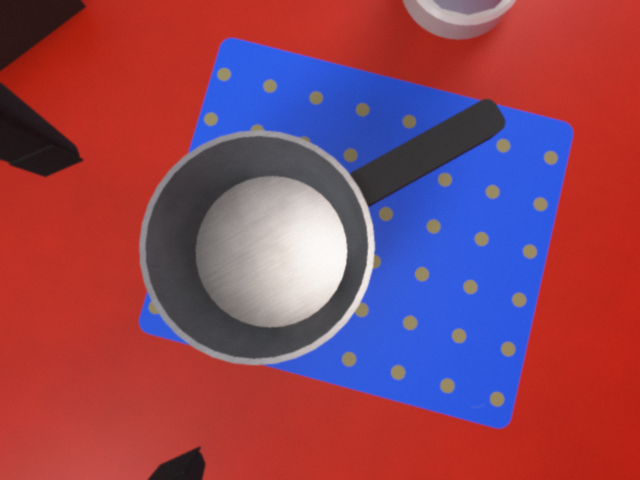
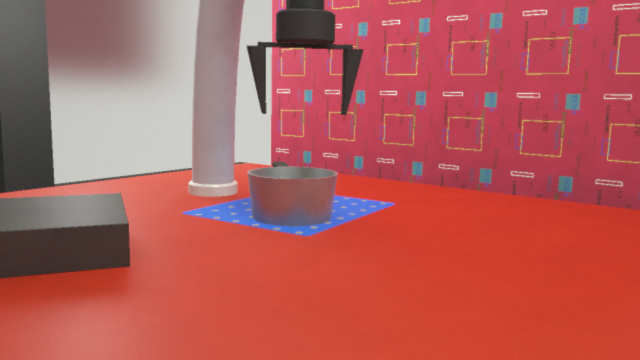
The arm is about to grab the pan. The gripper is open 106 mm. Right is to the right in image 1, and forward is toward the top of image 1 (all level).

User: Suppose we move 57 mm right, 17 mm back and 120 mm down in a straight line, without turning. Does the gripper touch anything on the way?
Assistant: No
